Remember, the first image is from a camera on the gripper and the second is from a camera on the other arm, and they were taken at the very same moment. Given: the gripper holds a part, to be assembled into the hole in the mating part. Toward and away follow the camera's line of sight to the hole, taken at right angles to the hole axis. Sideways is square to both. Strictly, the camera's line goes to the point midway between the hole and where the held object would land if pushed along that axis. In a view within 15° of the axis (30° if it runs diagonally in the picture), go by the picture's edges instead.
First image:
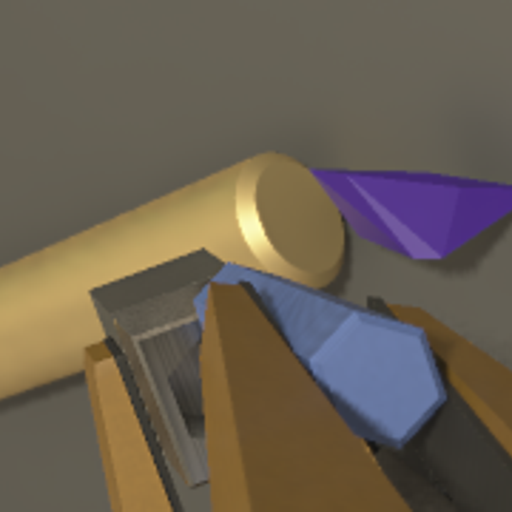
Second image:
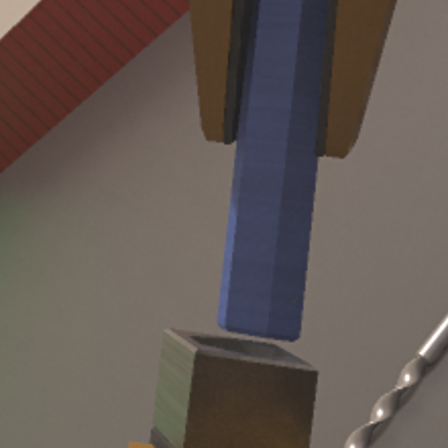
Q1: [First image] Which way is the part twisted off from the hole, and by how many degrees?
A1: Clockwise, 5°

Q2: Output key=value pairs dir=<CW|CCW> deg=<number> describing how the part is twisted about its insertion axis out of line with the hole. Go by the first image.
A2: dir=CW deg=5

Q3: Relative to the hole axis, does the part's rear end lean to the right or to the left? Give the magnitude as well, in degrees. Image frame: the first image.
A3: left, 1°

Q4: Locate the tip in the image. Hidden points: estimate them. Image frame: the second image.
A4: [256, 335]

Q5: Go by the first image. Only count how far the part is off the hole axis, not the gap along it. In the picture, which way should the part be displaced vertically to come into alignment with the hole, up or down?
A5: Down

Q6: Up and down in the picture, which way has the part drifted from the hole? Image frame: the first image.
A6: Up

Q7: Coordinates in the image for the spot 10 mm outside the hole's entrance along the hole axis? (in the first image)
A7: [256, 418]

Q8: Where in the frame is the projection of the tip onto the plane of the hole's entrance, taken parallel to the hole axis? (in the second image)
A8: [256, 341]

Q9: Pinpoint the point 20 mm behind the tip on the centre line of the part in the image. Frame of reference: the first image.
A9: [301, 341]

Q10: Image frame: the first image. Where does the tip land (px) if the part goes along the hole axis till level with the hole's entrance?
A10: [241, 311]

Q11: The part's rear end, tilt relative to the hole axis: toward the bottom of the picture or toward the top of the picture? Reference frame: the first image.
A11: up

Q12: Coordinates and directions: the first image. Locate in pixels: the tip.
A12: [243, 313]

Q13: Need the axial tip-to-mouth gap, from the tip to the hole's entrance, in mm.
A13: 0.7 mm

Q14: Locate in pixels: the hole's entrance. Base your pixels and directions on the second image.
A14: [237, 346]

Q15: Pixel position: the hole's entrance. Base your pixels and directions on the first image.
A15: [227, 390]

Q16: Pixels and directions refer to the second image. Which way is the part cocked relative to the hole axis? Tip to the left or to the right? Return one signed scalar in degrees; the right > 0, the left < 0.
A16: 1
